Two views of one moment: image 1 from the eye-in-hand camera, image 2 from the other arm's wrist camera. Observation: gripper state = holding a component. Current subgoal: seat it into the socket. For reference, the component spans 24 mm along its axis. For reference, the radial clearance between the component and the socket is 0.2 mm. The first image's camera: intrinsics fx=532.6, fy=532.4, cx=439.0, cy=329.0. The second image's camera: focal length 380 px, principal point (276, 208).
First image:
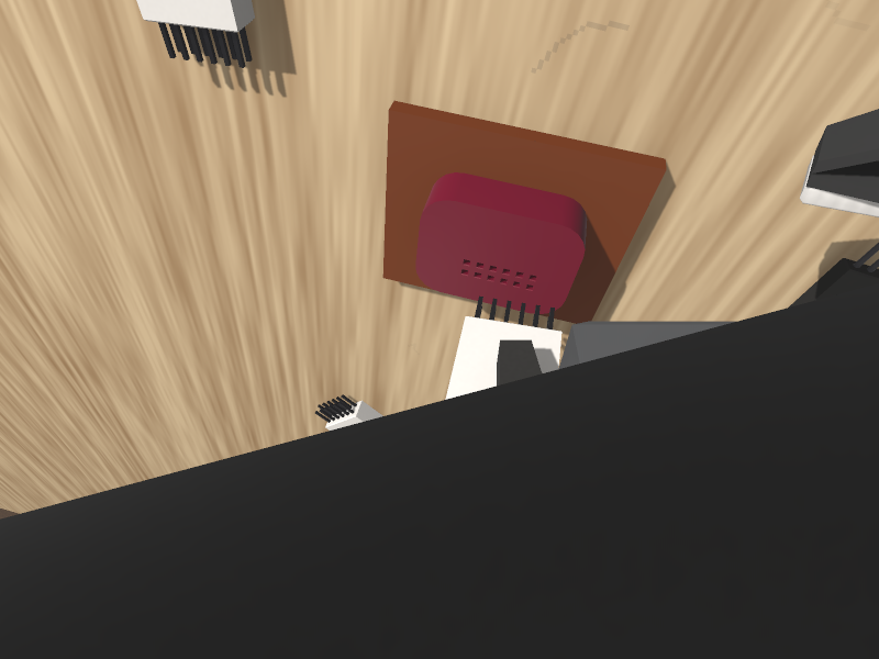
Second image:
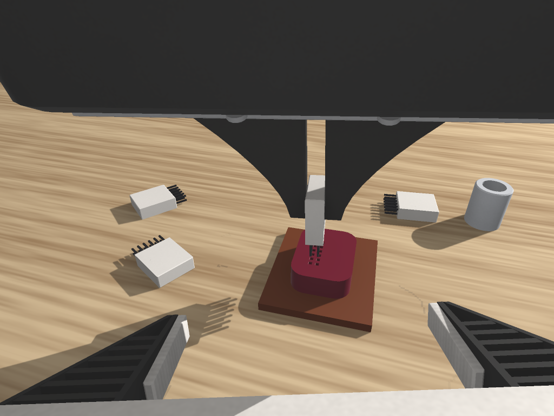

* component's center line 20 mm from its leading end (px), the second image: (316, 198)
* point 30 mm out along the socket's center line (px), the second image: (320, 184)
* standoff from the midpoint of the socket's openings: 7.4 mm
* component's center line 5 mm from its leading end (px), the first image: (512, 329)
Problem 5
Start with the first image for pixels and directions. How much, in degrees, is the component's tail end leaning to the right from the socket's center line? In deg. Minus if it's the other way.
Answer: 1
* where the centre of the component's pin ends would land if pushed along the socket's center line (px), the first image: (520, 280)
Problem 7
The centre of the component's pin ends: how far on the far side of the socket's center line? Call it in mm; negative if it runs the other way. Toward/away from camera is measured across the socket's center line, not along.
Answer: 0.2
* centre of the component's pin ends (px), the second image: (315, 244)
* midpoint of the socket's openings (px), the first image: (498, 275)
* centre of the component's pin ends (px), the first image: (515, 308)
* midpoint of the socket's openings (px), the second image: (316, 252)
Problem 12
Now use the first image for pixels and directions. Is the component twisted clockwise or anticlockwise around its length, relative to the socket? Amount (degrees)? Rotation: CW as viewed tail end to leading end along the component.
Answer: anticlockwise, 6°
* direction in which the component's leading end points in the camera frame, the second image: [0.04, 0.83, 0.56]
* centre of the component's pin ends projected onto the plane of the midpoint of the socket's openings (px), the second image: (314, 259)
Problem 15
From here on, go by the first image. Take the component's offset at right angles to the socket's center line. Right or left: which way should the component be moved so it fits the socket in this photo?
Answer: left
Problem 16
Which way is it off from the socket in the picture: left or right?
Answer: Right
